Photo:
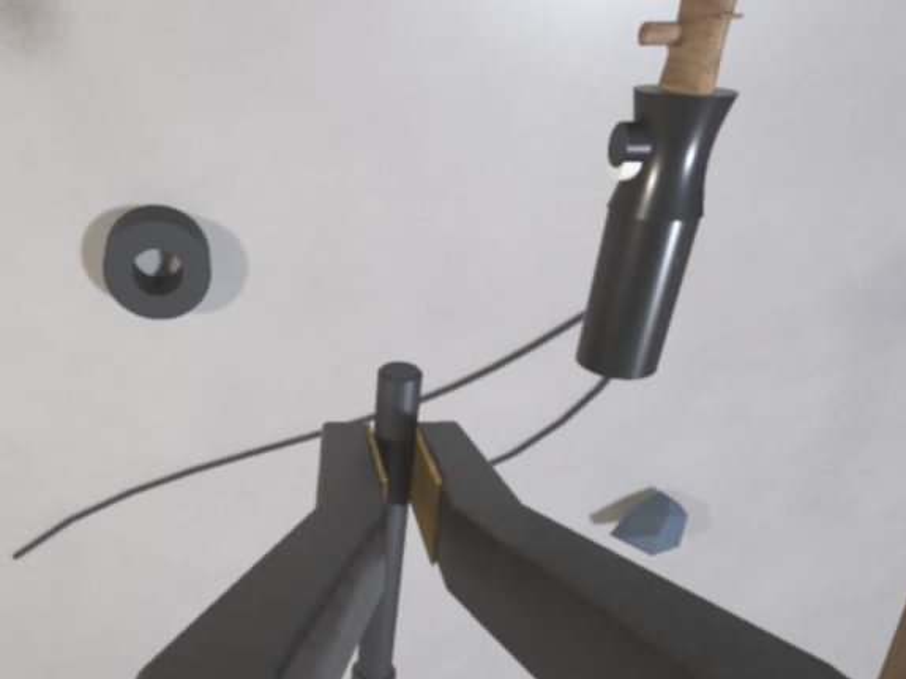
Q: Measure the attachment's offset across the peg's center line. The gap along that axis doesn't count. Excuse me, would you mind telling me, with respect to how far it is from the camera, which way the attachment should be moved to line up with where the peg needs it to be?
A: Nearer the camera
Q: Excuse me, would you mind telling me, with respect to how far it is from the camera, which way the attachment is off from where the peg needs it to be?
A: Too far from the camera
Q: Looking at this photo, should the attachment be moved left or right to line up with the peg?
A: It should be moved left.
